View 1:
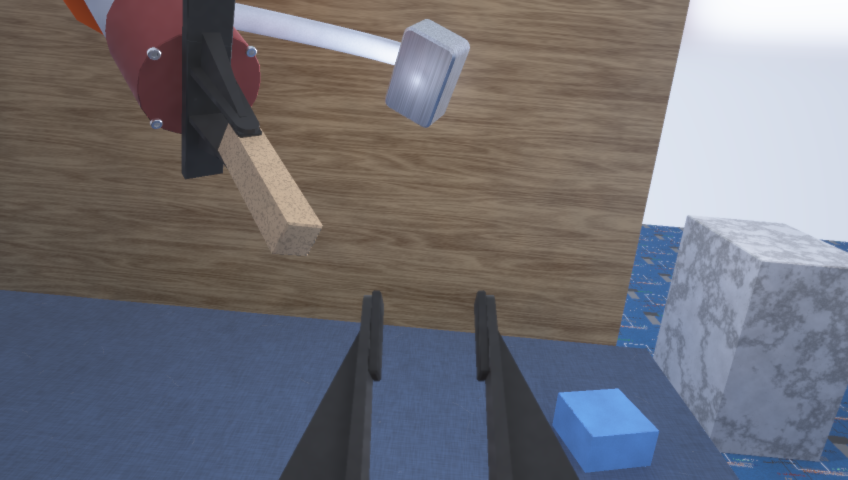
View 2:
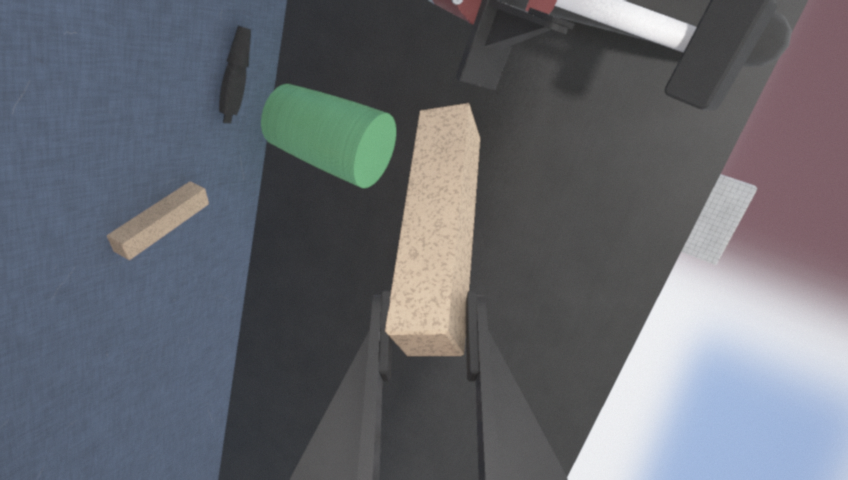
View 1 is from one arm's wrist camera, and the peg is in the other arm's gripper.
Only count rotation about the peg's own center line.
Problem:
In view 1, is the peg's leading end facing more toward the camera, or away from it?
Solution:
toward
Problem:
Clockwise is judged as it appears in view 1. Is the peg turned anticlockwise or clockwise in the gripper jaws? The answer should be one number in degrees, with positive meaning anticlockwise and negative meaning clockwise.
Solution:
-17
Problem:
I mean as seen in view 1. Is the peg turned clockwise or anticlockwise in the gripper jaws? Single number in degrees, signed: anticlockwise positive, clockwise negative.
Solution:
-17
